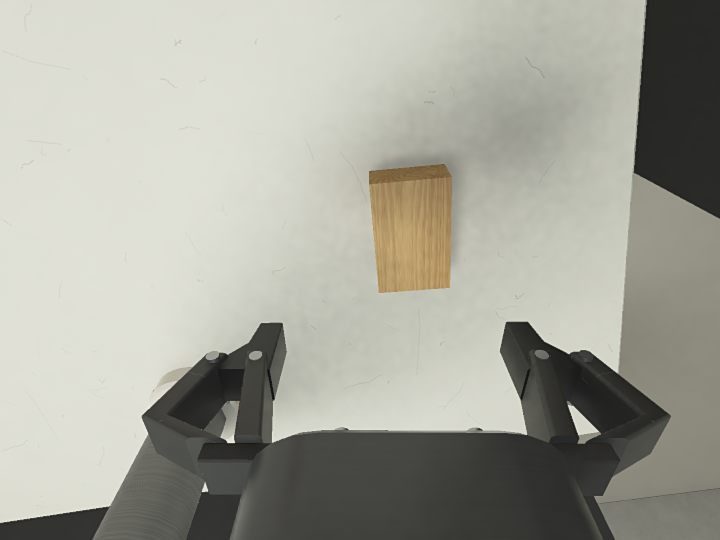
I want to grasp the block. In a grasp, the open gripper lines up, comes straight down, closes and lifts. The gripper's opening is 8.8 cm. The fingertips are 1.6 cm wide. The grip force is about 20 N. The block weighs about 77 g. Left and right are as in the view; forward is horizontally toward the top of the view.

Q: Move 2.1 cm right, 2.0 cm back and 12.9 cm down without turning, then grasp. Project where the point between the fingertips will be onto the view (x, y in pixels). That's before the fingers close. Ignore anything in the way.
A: [411, 239]

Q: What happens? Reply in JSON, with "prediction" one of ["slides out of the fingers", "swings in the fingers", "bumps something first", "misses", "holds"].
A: {"prediction": "holds"}
